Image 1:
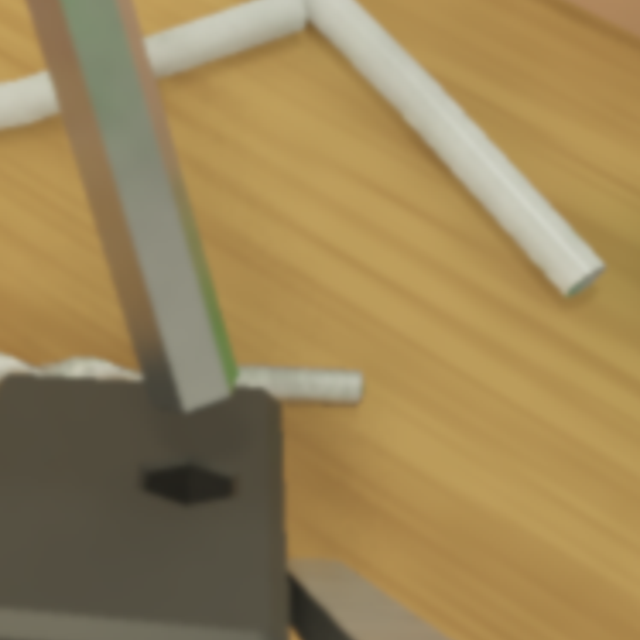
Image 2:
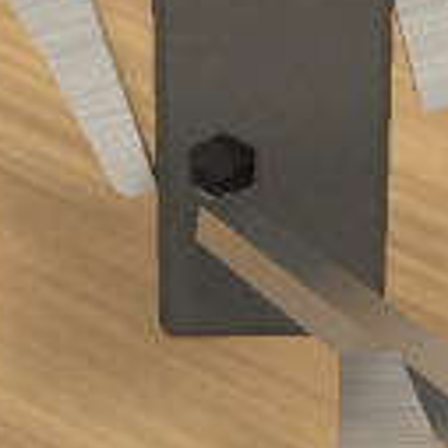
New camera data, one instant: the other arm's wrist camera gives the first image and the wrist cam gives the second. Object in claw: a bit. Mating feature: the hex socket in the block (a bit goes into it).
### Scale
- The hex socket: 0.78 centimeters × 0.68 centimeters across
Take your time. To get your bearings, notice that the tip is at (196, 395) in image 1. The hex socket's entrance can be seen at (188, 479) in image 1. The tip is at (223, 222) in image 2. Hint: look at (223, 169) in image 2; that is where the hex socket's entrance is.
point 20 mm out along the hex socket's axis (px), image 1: (203, 233)
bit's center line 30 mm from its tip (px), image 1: (88, 31)
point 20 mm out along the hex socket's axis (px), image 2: (231, 225)
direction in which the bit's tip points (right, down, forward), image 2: [-0.35, -0.29, 0.89]
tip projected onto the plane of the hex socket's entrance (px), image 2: (222, 208)
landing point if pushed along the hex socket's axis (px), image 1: (193, 454)

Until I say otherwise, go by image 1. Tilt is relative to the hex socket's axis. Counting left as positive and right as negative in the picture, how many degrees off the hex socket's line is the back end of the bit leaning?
18.0°

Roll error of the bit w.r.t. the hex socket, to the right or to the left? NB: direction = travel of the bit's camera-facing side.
left

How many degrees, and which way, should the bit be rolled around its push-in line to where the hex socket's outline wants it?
10.5° counterclockwise.

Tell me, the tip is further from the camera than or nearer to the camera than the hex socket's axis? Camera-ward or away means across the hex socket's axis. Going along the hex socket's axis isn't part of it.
further

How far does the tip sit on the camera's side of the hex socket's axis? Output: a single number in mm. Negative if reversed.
-4.6
